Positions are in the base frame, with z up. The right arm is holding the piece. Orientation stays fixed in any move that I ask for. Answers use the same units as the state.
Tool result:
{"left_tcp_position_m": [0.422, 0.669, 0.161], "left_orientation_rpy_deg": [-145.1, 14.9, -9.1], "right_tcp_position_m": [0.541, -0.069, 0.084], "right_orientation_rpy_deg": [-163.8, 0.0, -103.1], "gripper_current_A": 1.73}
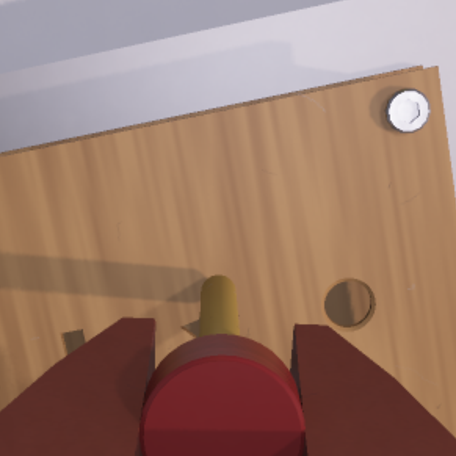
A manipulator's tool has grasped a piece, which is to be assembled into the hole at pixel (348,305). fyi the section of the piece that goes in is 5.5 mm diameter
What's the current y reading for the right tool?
-0.069 m
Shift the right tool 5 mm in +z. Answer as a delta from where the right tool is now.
[0.000, 0.000, 0.005]
